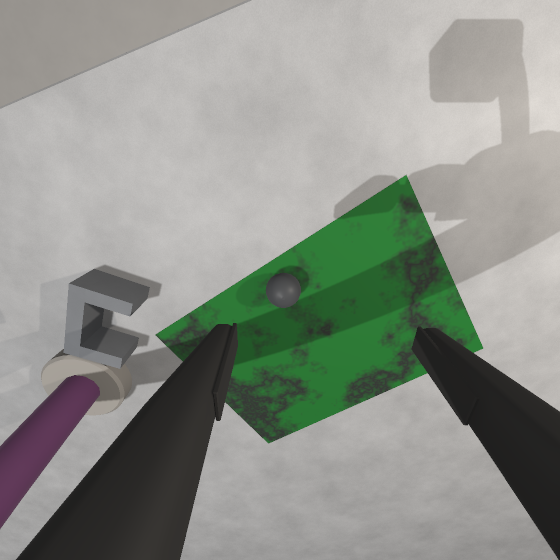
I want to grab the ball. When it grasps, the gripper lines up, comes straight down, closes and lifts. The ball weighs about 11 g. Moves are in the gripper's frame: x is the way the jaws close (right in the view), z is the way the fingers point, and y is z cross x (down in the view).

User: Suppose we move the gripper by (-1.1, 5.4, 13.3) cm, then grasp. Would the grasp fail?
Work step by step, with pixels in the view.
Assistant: Open fingertips: (249, 296) and (325, 298)
Their height above the table: 1.6 cm
Way in: clear.
The fingers overlap it by 1.6 cm from their tips.
Width at the pads: 3.2 cm
Once gripped, the pads press on it about 10° from head-on.
Weight: about 11 g
Center of mass: (283, 290), 0.8 cm horizontally from the middle of where it's gripped
The pads can hold that.
Answer: No
